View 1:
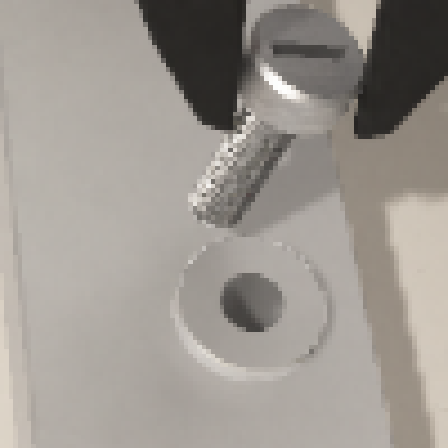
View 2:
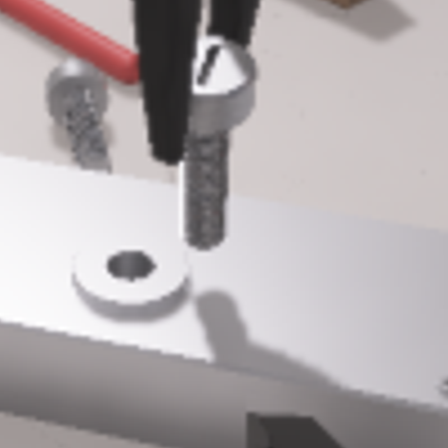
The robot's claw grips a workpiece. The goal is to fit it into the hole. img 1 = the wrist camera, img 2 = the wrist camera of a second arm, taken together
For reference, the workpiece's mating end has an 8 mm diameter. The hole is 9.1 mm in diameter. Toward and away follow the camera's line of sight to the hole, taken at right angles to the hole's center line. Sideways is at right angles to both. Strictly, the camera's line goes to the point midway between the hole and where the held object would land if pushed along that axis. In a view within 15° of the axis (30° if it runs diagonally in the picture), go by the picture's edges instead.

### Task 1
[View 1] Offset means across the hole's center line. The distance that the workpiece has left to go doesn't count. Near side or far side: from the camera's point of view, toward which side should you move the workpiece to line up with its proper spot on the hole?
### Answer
Near side
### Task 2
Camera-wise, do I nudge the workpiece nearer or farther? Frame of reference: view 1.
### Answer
nearer
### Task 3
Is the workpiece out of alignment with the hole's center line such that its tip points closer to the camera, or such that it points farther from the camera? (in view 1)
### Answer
Closer
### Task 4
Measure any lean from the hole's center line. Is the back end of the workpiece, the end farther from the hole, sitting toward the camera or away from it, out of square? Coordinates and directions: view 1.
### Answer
Away from it
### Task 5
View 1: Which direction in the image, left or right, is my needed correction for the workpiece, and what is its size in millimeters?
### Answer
Right, 10 mm
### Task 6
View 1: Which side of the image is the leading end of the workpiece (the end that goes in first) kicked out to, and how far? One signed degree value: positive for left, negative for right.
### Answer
8°
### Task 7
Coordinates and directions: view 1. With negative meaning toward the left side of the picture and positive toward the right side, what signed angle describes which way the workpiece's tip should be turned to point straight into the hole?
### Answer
+8°
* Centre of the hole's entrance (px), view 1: (252, 301)
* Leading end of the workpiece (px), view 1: (215, 206)
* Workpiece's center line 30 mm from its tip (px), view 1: (291, 84)
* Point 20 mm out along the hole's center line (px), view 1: (282, 231)
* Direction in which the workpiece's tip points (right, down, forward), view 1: [-0.24, 0.51, 0.83]
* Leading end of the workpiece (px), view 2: (203, 235)
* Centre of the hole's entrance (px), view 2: (130, 265)
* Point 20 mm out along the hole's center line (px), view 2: (132, 172)
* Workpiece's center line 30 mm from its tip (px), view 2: (207, 101)
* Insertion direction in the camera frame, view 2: [0.01, 0.69, 0.73]
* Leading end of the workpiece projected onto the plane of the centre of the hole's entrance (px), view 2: (201, 262)
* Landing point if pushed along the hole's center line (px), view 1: (208, 227)
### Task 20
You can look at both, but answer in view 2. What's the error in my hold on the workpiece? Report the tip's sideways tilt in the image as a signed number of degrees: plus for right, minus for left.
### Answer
2°
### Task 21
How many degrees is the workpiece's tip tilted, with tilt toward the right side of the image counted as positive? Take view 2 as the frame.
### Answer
2°
